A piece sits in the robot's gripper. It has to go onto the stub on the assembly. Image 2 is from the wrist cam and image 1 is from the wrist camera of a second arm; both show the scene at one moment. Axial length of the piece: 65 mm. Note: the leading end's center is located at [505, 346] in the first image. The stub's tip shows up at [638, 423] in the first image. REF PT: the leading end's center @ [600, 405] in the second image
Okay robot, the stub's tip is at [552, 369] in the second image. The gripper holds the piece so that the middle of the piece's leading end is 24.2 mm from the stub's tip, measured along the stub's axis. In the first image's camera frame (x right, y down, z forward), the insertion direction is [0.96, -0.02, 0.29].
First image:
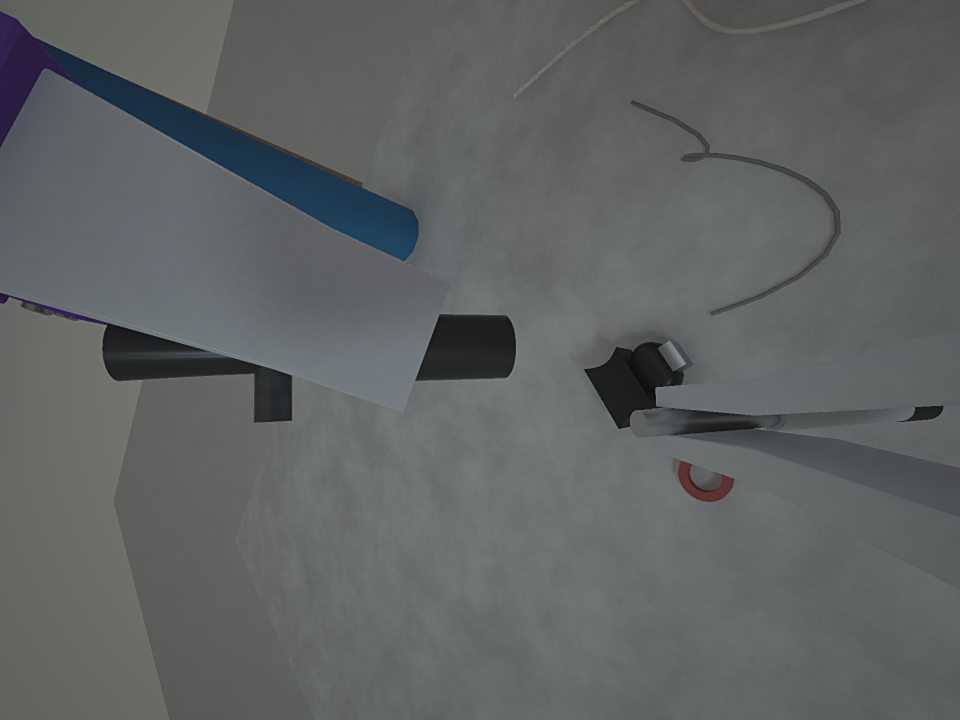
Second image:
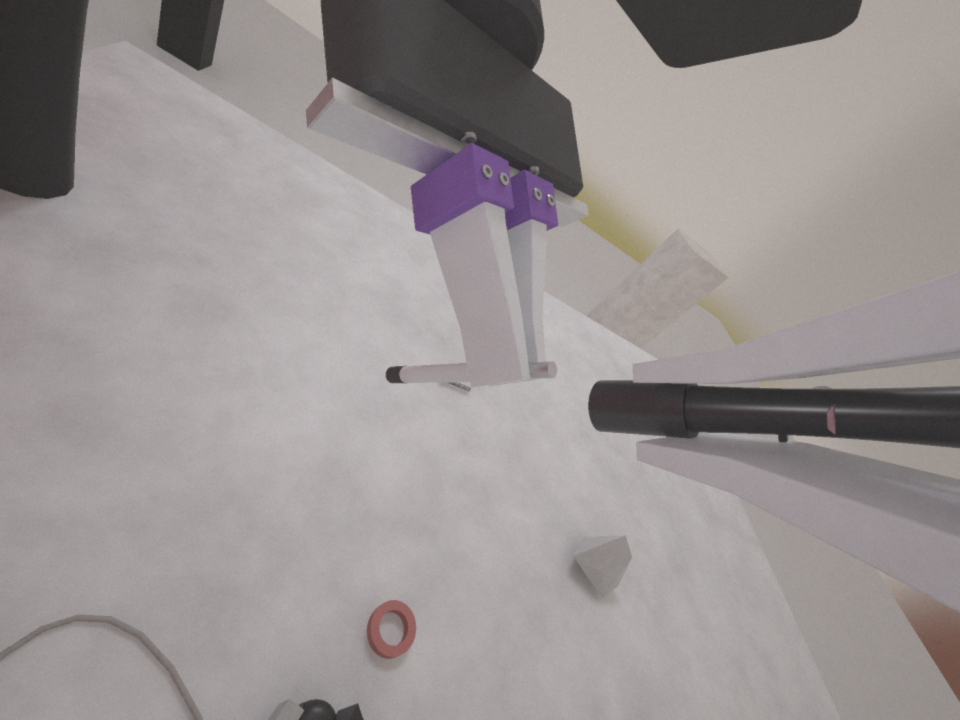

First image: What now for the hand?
Move the piece 16 mm down in the image and 9 mm toward the camera. Then push it straight on.
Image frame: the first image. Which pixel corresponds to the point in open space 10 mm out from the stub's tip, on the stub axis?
[593, 426]
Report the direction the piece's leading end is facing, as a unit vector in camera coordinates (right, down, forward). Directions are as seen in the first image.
[0.96, -0.02, 0.29]
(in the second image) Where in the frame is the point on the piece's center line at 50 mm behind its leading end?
[867, 414]
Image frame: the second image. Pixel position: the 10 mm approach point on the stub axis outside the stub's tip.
[580, 368]
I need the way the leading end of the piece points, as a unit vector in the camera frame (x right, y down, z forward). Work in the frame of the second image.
[-0.73, 0.04, 0.68]
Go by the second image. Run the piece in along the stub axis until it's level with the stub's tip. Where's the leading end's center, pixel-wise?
[523, 403]
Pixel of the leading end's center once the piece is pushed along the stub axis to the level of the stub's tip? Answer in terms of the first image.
[608, 346]
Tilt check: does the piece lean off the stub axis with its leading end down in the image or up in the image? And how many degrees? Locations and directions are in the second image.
0.0°
